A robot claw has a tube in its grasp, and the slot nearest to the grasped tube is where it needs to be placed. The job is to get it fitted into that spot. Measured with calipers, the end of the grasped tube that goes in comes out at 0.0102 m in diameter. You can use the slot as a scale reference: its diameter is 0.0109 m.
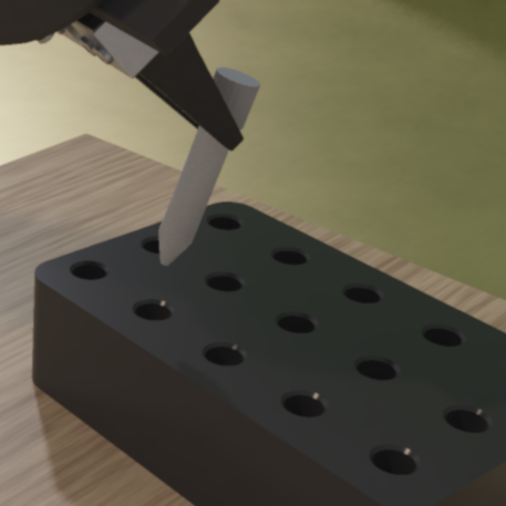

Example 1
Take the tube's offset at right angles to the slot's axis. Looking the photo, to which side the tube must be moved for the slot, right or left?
Left
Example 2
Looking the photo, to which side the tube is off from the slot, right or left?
Right
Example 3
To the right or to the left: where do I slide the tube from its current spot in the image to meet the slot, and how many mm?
To the left, 2.2 mm
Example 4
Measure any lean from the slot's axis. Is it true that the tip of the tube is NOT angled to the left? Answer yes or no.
no
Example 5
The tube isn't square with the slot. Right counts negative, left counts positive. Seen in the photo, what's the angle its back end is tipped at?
-16°
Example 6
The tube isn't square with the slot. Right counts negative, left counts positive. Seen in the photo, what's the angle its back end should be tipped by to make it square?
16°
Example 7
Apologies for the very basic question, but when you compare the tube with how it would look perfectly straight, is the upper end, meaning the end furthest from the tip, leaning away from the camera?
Yes
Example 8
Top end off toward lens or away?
away
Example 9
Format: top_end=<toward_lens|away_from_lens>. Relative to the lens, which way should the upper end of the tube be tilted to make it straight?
top_end=toward_lens
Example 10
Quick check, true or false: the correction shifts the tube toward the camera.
False
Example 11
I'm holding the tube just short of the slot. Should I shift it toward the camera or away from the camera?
I should shift it away from the camera.
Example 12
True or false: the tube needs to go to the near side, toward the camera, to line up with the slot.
False
